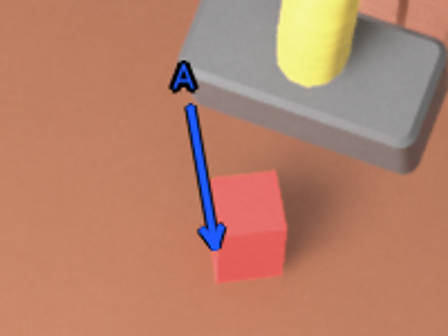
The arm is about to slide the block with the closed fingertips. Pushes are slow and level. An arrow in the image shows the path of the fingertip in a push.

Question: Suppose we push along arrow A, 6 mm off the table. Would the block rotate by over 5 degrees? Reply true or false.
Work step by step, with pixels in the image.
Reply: The push goes from (190, 107) to (215, 246).
In the image, it goes mostly down.
The center of mass is at (245, 228). Projected to the push's height, it's at (244, 240).
The push's line passes left of the center of mass.
Pushing down, left of the center of mass, turns it counterclockwise.
Answer: true
